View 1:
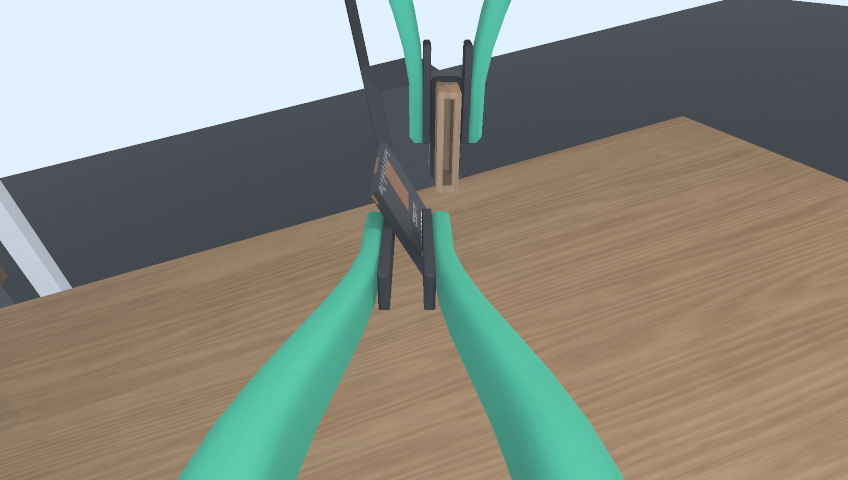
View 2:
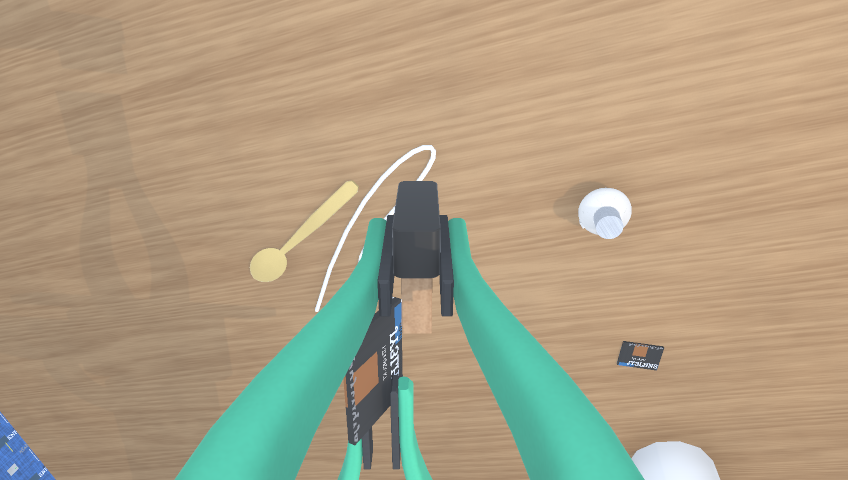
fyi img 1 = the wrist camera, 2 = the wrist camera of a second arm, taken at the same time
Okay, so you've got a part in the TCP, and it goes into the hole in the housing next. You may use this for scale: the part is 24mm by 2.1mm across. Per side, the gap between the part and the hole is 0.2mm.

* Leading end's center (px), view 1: (406, 181)
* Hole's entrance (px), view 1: (448, 144)
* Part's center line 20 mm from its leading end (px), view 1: (404, 214)
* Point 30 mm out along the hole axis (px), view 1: (456, 186)
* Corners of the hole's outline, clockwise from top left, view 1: (444, 100), (454, 100), (451, 186), (442, 186)
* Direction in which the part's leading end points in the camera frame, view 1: [-0.02, -0.47, 0.88]
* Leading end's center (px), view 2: (372, 318)
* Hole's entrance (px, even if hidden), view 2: (417, 299)
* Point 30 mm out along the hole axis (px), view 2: (418, 400)
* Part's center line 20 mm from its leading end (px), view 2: (375, 381)
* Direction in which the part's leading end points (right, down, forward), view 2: [0.00, -0.91, -0.41]
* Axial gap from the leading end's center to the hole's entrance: 9.7 mm
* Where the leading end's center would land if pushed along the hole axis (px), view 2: (371, 284)
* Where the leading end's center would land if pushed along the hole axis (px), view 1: (406, 168)

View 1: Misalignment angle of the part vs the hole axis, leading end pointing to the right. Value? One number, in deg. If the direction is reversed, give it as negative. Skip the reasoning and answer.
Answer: 0

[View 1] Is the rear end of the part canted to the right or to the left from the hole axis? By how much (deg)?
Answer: 0 deg

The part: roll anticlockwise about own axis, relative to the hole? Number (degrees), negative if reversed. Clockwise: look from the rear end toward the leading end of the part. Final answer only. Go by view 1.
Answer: 29

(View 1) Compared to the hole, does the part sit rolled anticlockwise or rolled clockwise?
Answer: Anticlockwise

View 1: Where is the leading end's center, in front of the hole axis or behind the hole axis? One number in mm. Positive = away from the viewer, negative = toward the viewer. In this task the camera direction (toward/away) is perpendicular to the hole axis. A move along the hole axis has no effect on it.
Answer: 6.1

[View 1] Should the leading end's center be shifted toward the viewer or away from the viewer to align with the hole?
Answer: Toward

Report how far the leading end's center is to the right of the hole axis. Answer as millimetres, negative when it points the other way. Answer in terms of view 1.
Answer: -12.0

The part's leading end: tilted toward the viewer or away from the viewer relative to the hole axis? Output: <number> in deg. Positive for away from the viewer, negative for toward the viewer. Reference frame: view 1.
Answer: 0

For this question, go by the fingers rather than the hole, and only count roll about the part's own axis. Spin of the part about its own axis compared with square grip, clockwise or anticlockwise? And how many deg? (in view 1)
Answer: 29 deg anticlockwise
